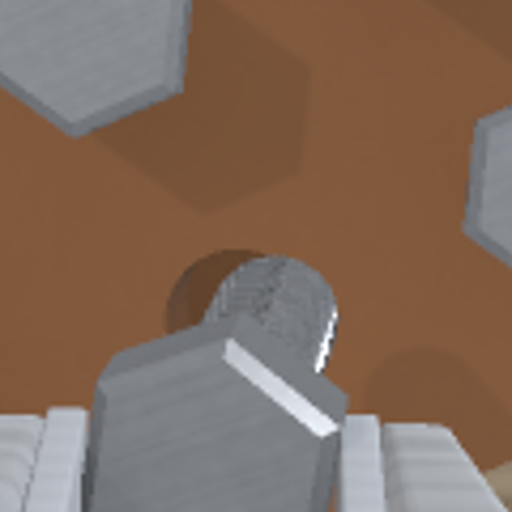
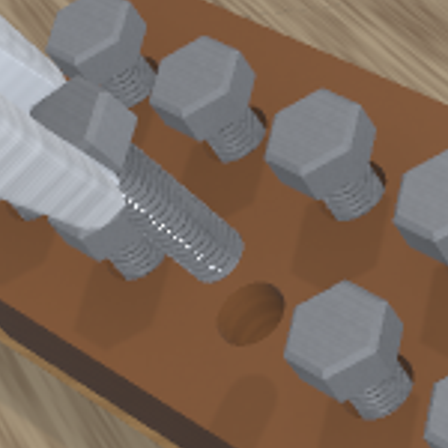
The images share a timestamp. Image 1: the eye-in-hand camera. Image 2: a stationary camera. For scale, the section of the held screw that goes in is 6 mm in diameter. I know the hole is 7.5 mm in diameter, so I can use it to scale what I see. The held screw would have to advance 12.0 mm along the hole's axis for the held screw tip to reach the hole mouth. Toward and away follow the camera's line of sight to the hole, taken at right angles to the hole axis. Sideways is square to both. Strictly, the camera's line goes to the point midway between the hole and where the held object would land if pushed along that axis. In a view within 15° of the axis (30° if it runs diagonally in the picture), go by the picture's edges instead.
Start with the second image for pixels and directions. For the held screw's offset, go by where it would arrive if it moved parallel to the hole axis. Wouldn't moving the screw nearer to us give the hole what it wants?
No
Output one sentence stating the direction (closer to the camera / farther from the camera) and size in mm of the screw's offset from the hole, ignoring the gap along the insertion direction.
The screw is 2.8 mm closer to the camera.
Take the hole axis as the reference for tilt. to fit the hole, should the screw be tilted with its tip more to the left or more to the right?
left
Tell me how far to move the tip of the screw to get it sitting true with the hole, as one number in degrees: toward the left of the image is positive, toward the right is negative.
9°
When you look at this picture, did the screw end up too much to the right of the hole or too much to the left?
right
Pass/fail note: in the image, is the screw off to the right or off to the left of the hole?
Off to the right
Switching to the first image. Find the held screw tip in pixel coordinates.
(277, 314)
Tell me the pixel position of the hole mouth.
(237, 321)
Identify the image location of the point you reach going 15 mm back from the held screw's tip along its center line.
(236, 406)
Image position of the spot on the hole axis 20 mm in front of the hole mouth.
(208, 360)
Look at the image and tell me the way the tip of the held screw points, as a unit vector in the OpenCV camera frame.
[0.10, -0.21, 0.97]
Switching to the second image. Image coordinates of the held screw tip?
(219, 257)
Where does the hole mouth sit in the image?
(250, 313)
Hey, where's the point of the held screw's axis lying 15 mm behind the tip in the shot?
(122, 176)
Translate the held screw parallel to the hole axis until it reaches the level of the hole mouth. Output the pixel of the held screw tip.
(271, 323)
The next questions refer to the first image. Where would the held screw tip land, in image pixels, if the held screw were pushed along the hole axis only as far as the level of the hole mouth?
(288, 295)
